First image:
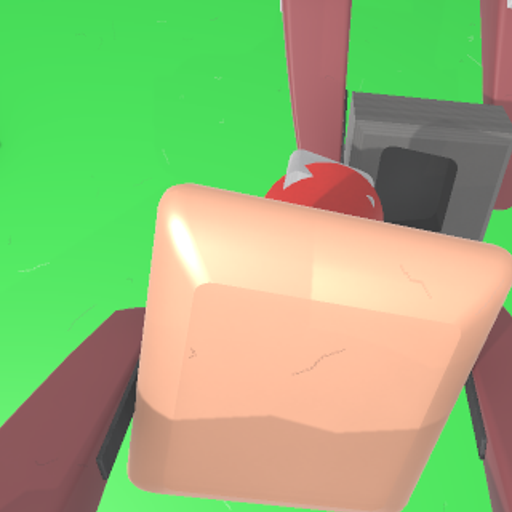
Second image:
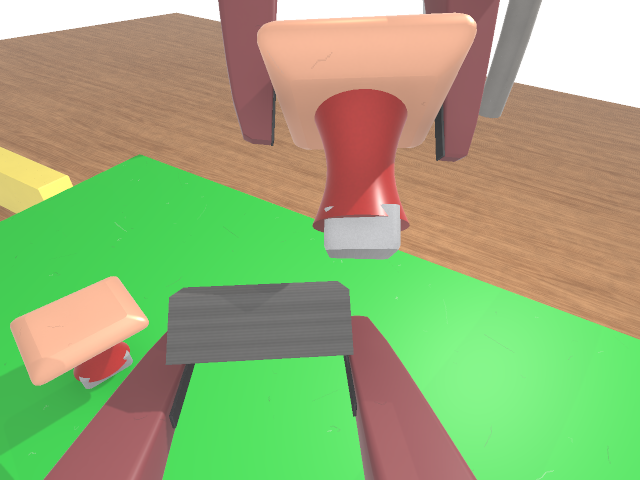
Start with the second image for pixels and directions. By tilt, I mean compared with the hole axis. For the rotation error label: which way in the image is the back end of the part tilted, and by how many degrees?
Right, 4°

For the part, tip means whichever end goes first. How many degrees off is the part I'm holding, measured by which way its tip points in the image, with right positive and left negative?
-4°

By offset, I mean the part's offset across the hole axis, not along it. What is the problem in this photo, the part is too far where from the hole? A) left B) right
B

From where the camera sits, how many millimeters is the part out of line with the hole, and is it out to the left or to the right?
22.3 mm, to the right

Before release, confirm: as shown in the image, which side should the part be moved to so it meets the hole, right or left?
Left

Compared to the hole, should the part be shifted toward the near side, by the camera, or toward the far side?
Toward the far side, 0.7 mm.

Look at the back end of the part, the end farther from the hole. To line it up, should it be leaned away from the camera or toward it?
Away

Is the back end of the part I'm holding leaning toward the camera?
Yes.
